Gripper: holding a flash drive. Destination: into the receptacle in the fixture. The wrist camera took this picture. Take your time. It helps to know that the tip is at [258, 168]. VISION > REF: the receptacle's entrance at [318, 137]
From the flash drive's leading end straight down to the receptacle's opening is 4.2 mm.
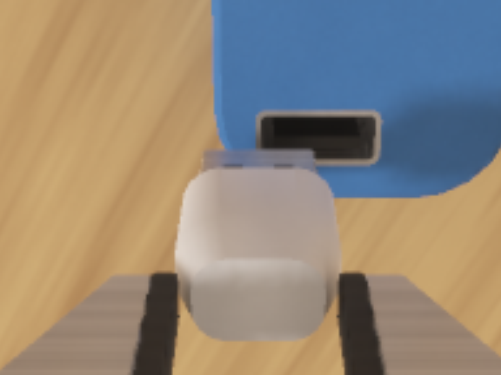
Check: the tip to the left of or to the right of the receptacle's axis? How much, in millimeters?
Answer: 7 mm left

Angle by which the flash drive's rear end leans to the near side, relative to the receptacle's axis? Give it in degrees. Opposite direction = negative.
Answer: 0

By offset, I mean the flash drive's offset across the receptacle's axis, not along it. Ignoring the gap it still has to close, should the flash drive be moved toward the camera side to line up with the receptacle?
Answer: Yes

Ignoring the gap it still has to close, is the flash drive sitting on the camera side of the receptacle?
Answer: No
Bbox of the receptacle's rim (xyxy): [260, 115, 376, 159]
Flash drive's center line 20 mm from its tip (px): [258, 248]
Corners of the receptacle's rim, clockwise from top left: [261, 115], [376, 115], [373, 159], [260, 159]
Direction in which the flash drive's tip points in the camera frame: [0.00, -0.45, 0.89]
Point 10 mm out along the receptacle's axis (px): [323, 171]
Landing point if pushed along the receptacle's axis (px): [258, 155]
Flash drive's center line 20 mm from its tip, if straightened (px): [259, 248]
